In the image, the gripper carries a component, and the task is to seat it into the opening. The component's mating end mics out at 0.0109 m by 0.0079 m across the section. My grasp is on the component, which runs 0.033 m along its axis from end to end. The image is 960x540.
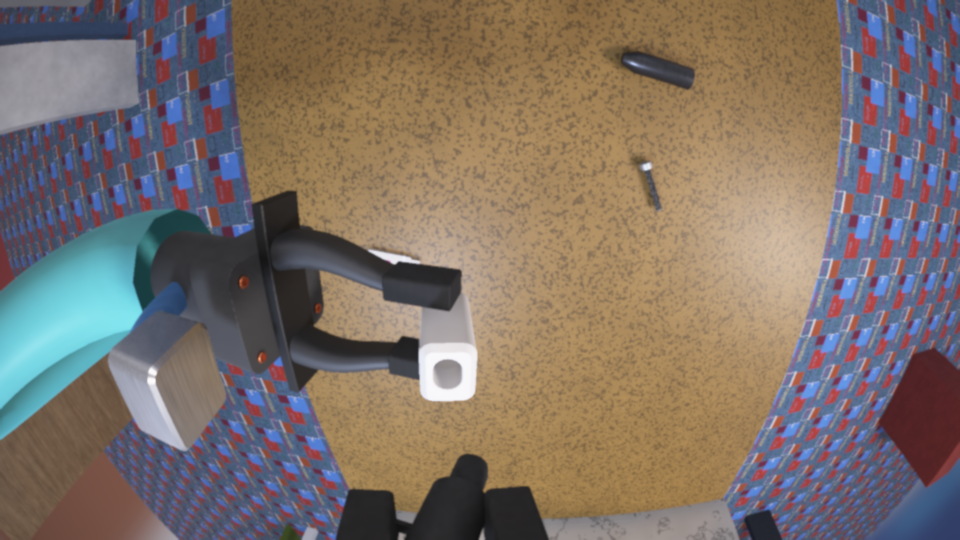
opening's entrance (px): (447, 375)
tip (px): (473, 468)
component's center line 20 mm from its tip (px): (446, 531)
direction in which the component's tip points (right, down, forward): [0.27, -0.32, 0.91]
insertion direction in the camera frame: [-0.10, -0.41, 0.91]
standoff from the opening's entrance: 31.9 mm
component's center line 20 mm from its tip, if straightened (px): (481, 538)
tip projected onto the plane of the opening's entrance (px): (463, 385)

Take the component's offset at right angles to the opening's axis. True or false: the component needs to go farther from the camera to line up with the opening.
False

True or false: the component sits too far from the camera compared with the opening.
True

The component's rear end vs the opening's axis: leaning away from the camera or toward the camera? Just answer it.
toward

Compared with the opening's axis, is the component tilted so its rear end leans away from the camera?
no

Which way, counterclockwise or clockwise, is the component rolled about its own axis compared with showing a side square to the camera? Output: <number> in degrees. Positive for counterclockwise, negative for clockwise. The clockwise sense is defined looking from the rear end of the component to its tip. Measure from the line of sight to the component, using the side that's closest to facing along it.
14.4

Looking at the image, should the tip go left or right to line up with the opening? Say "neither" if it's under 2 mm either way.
left

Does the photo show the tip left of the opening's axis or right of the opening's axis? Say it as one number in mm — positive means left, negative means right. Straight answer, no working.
-4.6

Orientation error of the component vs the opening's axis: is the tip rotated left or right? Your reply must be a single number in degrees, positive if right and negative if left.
21.3

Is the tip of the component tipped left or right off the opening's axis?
right
